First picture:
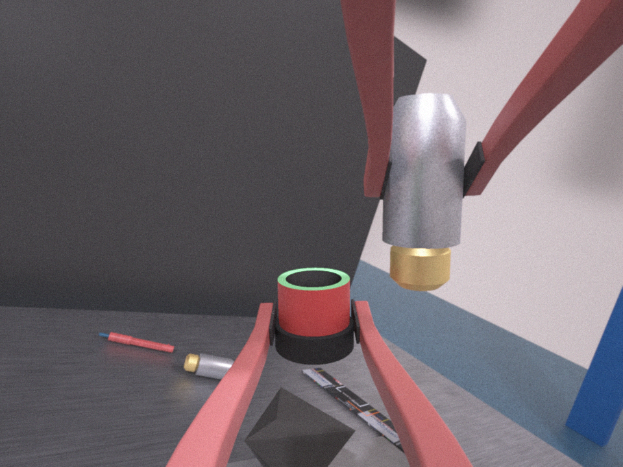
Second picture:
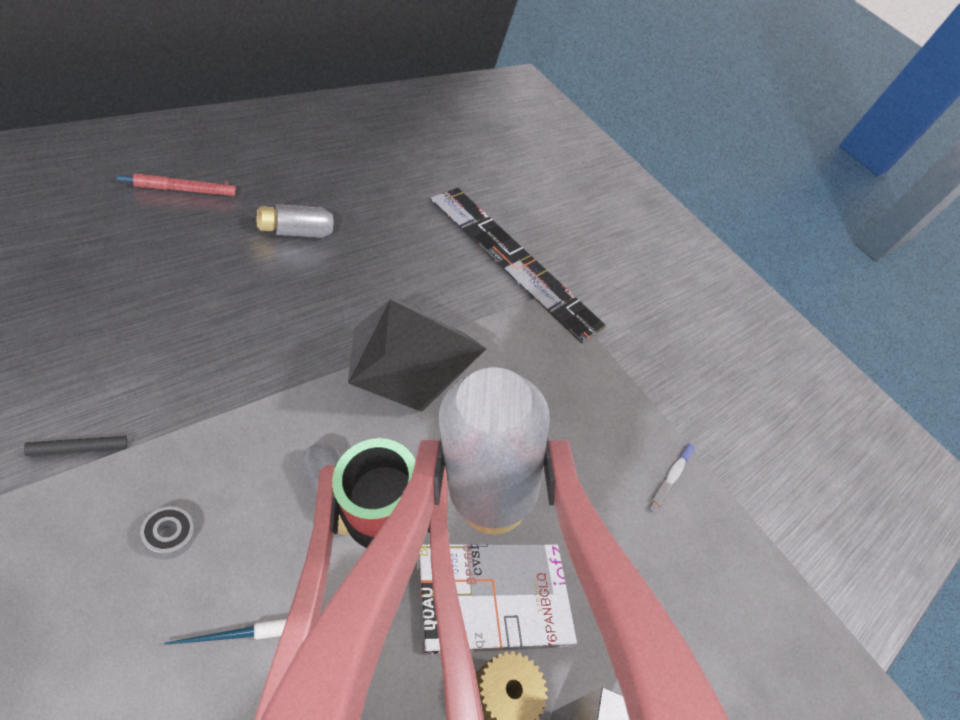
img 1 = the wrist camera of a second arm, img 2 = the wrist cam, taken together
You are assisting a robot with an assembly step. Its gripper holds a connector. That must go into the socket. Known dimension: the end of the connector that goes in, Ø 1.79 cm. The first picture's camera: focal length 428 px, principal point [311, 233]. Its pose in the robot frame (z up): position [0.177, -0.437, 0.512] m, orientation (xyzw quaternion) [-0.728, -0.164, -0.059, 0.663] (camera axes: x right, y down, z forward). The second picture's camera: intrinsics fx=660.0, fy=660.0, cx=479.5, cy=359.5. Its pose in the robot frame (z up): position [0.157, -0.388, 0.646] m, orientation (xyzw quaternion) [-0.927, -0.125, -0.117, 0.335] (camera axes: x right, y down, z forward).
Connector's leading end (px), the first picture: [418, 284]
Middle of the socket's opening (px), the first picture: [313, 278]
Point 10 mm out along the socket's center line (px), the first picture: [313, 248]
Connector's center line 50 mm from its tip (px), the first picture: [424, 117]
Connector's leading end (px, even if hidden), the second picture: [494, 505]
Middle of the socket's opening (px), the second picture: [375, 477]
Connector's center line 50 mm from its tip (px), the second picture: [494, 413]
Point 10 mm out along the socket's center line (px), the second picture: [369, 462]
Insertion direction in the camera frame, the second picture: [0.02, 0.55, 0.84]
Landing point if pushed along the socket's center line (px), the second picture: [494, 505]
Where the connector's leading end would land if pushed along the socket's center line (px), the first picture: [418, 285]

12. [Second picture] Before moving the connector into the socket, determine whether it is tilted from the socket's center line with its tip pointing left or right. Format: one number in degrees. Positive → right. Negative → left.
0

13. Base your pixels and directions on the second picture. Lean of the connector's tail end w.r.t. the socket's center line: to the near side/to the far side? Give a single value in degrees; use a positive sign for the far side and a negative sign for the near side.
1

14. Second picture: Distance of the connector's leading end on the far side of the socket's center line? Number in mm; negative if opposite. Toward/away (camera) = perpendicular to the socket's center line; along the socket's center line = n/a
-15

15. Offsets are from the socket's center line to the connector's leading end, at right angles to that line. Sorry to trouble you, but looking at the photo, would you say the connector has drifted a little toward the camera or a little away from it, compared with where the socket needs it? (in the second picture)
toward
